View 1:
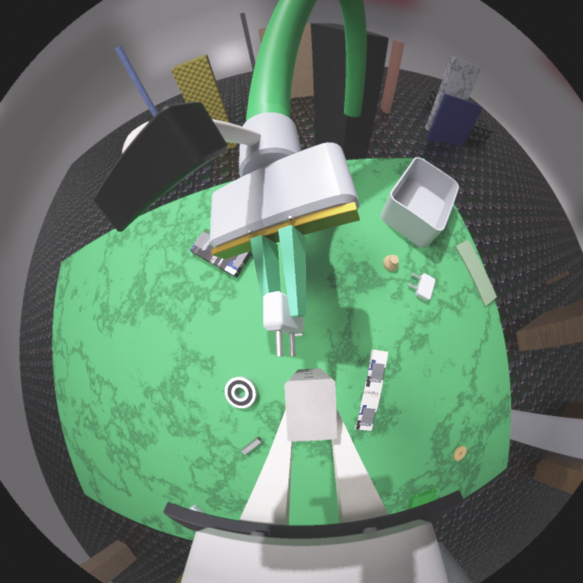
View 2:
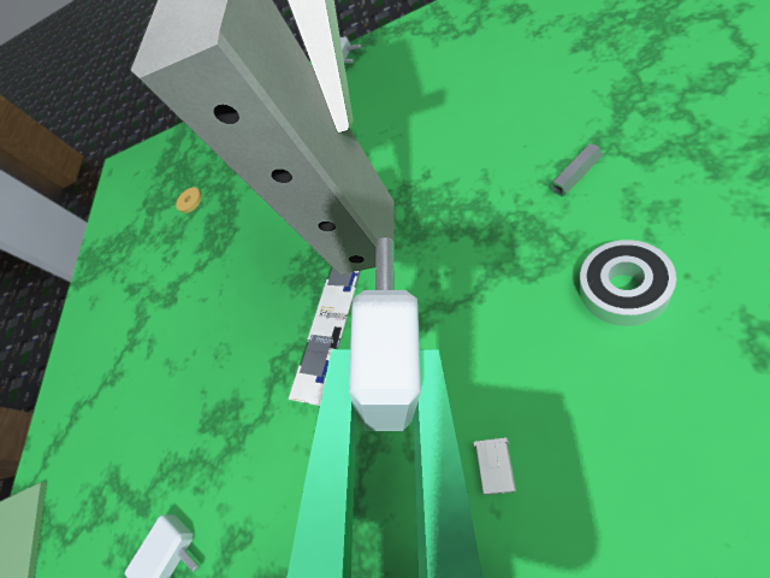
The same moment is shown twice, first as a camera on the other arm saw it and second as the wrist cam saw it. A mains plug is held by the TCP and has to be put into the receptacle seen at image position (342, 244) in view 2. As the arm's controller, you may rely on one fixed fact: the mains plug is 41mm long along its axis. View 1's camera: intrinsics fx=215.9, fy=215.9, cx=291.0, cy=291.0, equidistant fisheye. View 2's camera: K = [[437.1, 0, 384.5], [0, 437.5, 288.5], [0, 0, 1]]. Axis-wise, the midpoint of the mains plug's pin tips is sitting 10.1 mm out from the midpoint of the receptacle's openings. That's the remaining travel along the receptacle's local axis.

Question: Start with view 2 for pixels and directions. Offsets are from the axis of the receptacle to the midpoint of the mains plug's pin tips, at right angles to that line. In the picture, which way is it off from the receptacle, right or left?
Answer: right
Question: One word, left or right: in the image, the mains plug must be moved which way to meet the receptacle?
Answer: left
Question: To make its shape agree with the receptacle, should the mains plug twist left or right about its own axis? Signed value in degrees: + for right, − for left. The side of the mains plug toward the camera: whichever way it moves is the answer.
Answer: -22
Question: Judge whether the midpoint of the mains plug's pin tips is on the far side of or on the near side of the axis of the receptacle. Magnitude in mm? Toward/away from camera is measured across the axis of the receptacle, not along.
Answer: 8.5 mm to the near side
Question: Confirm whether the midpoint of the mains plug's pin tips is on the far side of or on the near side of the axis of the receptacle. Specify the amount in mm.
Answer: 8.5 mm to the near side
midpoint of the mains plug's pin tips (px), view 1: (286, 356)
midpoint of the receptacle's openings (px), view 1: (308, 370)
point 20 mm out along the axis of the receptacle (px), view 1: (307, 341)
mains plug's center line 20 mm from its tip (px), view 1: (285, 327)
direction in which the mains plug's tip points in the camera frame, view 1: [0.04, 0.95, -0.30]
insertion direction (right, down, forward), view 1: [0.04, 0.95, -0.30]
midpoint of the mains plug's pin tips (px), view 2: (385, 260)
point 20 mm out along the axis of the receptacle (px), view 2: (339, 307)
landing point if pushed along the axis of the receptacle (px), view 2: (385, 228)
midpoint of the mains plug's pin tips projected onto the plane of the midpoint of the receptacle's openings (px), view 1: (287, 371)
